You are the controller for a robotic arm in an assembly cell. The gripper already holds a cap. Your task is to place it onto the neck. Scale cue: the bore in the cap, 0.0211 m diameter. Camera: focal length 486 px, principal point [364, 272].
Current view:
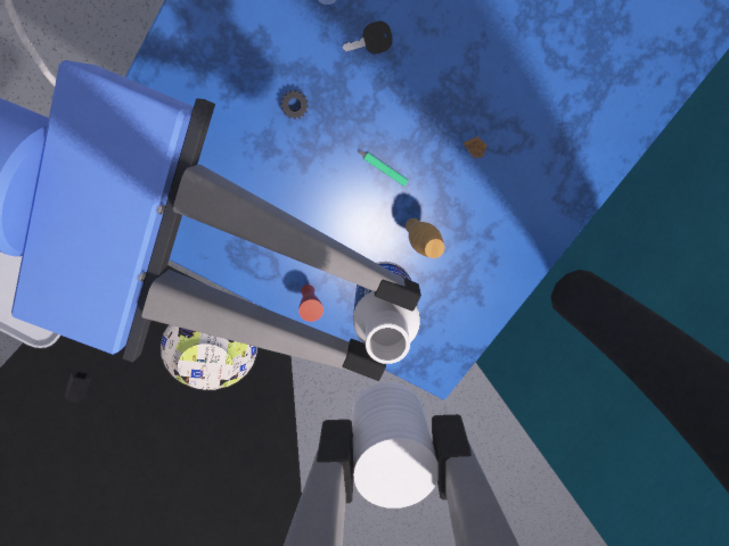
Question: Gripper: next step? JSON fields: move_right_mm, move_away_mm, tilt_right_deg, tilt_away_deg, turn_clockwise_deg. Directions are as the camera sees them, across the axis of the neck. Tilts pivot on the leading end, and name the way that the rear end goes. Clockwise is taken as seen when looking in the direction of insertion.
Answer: {"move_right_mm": 1.6, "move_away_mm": -0.9, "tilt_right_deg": -4, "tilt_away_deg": 0, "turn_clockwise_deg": 0}
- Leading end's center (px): [387, 412]
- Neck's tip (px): [387, 344]
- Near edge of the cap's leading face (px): [385, 381]
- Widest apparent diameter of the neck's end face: 43 px
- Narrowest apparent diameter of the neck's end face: 38 px
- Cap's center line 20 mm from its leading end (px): [392, 449]
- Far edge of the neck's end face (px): [388, 363]
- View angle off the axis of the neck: 27.2 degrees
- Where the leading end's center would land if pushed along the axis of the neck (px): [384, 346]
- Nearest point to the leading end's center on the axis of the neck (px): [391, 410]
